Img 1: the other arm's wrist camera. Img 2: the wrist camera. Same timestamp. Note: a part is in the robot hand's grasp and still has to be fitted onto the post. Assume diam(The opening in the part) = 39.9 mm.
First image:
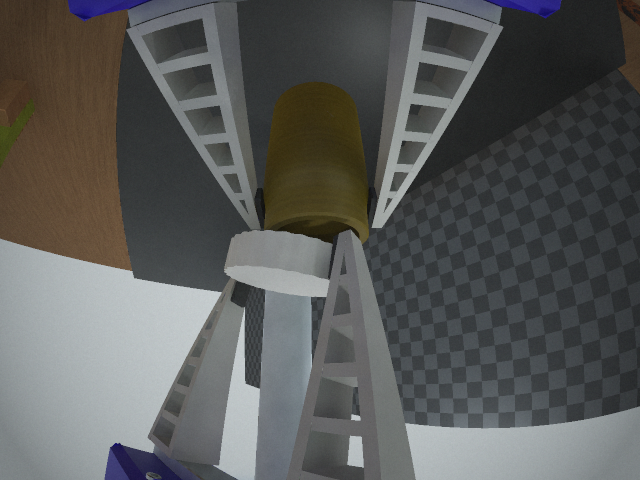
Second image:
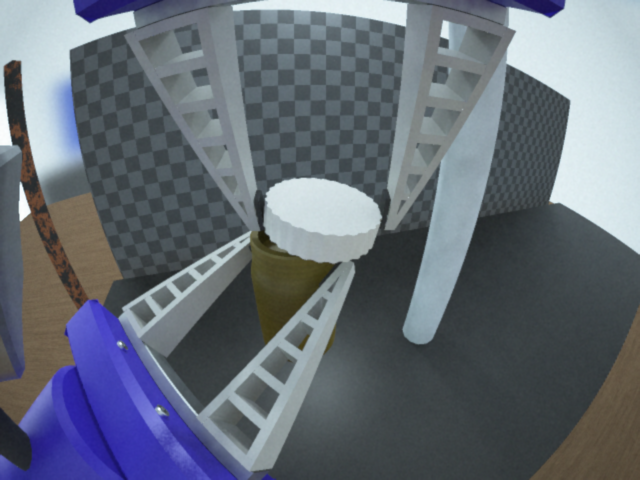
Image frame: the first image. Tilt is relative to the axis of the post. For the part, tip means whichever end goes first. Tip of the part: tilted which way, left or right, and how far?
8° to the right
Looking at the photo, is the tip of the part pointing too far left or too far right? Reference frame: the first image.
It's pointing too far right.
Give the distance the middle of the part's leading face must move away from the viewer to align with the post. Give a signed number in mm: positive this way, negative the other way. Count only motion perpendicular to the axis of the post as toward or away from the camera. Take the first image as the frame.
-5.1
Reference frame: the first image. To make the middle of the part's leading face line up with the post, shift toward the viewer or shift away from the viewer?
Toward
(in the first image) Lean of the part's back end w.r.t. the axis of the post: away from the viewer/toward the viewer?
Away
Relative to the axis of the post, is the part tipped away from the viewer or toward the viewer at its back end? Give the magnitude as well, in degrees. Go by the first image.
Away, 3°
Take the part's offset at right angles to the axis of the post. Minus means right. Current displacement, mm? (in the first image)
9.6 mm
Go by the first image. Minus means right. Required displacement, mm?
-9.6 mm
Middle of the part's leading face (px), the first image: (290, 254)
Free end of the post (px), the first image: (316, 239)
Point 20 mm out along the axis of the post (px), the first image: (317, 293)
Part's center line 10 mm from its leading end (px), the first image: (285, 280)
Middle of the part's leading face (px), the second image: (319, 226)
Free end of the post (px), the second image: (294, 231)
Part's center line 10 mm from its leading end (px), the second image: (324, 204)
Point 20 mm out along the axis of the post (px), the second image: (293, 187)
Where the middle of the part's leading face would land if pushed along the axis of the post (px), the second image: (319, 235)
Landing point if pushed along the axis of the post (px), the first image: (290, 244)
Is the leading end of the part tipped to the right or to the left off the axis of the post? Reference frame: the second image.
Left
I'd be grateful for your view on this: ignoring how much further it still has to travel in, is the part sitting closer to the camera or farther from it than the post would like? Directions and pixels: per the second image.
closer
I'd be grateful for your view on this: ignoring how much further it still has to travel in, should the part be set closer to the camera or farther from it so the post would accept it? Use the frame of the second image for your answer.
farther
